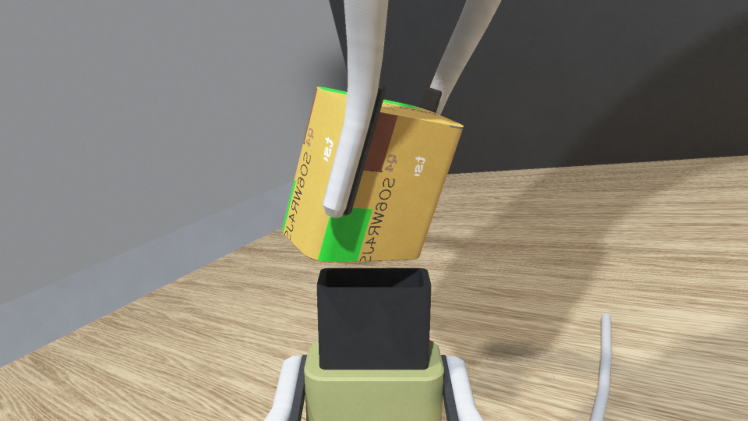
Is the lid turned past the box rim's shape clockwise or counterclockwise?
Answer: counterclockwise
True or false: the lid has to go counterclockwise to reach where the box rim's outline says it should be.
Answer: False.
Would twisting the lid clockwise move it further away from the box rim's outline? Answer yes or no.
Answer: No
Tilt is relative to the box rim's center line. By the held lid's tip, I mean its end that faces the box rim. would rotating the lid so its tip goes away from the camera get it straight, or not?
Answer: no
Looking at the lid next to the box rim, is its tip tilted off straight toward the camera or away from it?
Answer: Its tip is tilted off away from the camera.
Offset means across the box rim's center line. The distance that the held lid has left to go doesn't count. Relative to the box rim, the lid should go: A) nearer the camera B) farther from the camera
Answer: A
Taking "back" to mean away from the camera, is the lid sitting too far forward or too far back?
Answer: too far back
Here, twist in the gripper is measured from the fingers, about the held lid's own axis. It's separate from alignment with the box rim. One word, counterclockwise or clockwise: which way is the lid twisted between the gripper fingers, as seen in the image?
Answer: clockwise
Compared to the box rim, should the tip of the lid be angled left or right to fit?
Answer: Right.
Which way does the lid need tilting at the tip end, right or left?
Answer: Right
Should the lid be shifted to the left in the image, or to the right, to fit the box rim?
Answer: It should be shifted to the right.
